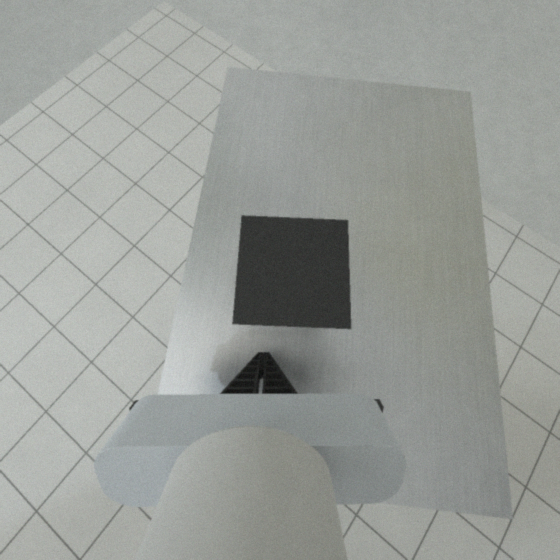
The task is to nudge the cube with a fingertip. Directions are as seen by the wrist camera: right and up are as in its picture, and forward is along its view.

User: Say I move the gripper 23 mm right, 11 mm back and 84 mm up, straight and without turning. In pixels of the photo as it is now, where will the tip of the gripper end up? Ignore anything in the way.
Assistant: (294, 244)

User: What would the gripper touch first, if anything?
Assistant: The cube
